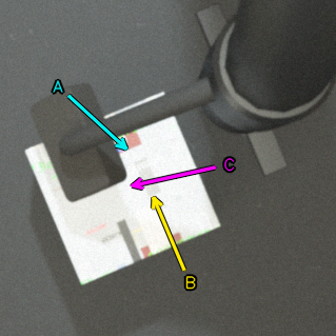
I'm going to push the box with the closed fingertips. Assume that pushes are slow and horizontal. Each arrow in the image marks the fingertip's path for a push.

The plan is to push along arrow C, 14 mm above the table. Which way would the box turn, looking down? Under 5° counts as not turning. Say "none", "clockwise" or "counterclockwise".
none
